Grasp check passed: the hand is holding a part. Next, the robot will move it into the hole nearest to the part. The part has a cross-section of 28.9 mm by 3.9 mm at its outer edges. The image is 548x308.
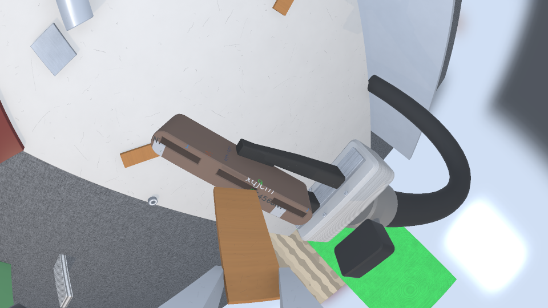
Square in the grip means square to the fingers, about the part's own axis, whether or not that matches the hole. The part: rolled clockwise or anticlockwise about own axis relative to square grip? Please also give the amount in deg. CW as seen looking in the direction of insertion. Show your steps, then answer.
Across its tip, its midline runs from [213, 188] to [255, 192]
Square in the fingers, that would run from [213, 193] to [256, 187]
So it's rolled about 18° clockwise
=> 18 degrees clockwise
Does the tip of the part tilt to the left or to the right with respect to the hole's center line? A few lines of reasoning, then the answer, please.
Tip at [234, 190]
50 mm back along its center line: [248, 255]
If it were straight, that would be at [223, 249]
The difference has a component of 26.2 px to the right
At about 1.97 px/mm, that's 26.2 / 1.97 = 13.3 mm
Its back end leans asin(13.3 / 50) = 15° that way, so its tip points to the left
=> left
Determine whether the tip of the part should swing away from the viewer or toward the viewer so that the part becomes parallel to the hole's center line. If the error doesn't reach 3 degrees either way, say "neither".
away
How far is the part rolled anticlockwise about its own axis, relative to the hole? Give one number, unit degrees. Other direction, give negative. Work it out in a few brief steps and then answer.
Across its tip, its midline runs from [213, 188] to [255, 192]
Matched to the hole, that would run from [215, 184] to [253, 195]
So it's rolled about 16° anticlockwise
=> 16
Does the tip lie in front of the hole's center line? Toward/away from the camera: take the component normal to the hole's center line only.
no
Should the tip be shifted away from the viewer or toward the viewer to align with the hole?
toward
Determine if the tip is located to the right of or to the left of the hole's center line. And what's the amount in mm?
0.1 mm left
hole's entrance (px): [236, 182]
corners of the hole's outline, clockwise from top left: [219, 169], [257, 189], [253, 194], [215, 174]
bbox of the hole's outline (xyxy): [215, 169, 257, 194]
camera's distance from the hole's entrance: 15.6 cm
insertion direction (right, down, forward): [0.00, -0.46, 0.89]
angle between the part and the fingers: 38 degrees
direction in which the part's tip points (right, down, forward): [-0.24, -0.56, 0.79]
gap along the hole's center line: 6.9 mm
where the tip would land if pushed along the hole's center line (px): [236, 184]
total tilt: 16 degrees
